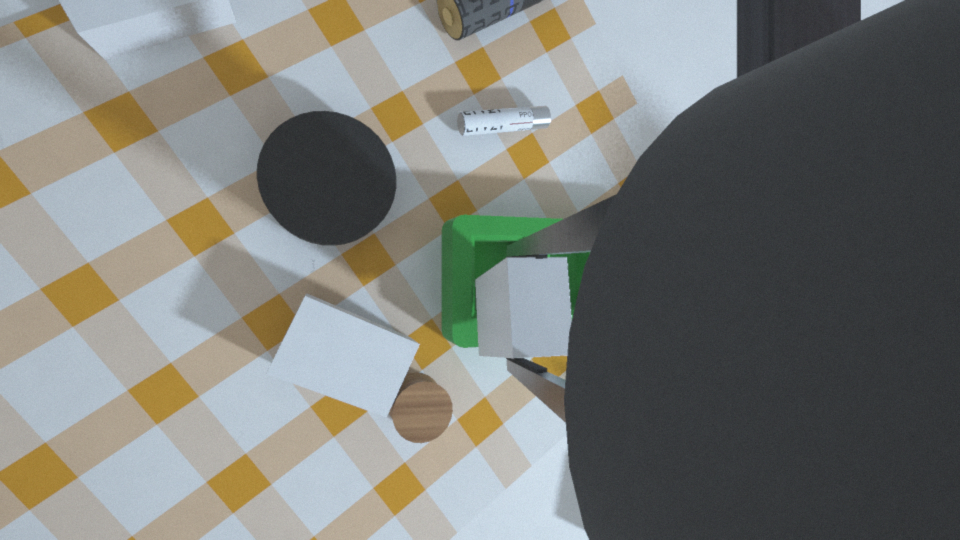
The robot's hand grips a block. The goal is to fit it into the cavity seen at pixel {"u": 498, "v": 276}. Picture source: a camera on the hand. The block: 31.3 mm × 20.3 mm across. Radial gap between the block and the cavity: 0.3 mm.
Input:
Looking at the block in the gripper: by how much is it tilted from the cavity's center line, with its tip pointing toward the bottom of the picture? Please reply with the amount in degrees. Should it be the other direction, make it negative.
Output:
8.5
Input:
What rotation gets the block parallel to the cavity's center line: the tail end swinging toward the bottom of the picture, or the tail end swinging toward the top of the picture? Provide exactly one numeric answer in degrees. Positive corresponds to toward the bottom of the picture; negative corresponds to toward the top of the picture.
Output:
8.5
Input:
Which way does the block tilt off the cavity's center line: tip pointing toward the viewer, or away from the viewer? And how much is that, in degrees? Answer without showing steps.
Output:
away, 7.9°
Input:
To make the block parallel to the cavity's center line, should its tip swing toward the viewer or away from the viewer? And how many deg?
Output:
toward, 7.9°
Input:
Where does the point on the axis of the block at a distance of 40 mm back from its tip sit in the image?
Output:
[532, 308]
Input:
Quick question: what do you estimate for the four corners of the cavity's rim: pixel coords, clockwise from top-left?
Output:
[475, 239], [520, 240], [520, 312], [475, 313]
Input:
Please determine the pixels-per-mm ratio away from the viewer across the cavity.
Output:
2.1
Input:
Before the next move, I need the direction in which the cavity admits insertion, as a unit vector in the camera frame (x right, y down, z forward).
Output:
[-0.33, 0.00, 0.94]
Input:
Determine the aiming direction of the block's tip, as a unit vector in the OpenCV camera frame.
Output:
[-0.22, 0.17, 0.96]
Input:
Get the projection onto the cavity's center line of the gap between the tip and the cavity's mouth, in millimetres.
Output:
8.6 mm
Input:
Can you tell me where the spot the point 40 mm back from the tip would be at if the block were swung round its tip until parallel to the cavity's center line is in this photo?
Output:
[545, 328]
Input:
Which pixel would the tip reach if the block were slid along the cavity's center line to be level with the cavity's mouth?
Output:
[493, 314]
